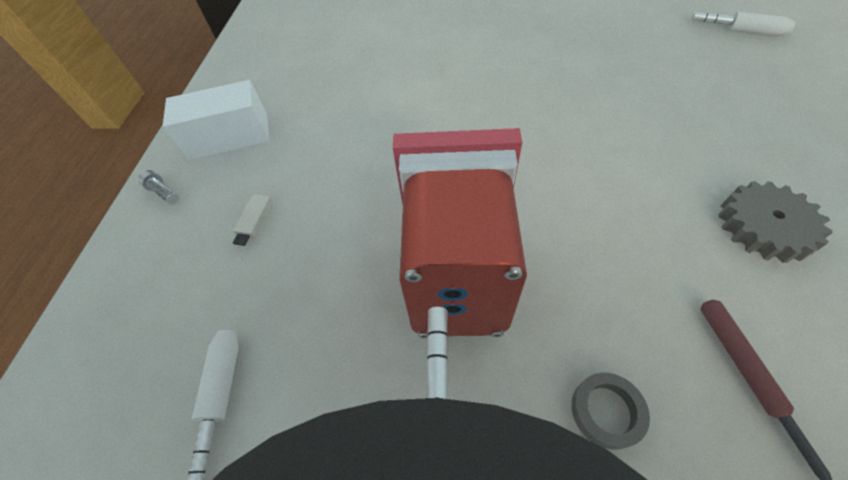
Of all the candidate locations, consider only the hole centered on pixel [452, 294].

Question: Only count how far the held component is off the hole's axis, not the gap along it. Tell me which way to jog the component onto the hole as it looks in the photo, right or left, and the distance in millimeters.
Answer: Right, 5.4 millimeters
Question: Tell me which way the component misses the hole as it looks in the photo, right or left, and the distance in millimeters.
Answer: Left, 5.4 millimeters
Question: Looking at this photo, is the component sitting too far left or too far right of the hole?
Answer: It's sitting too far left.
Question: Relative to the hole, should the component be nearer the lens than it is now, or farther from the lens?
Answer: Farther
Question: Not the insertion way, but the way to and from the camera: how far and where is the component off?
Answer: 12.8 mm too close to the camera
